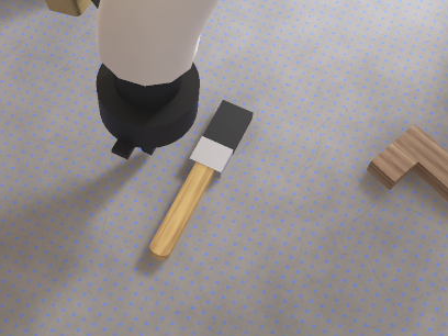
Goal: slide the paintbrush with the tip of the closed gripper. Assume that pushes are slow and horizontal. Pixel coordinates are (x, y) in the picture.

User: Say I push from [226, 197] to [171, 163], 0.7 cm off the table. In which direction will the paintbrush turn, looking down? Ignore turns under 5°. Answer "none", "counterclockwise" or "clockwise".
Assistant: clockwise
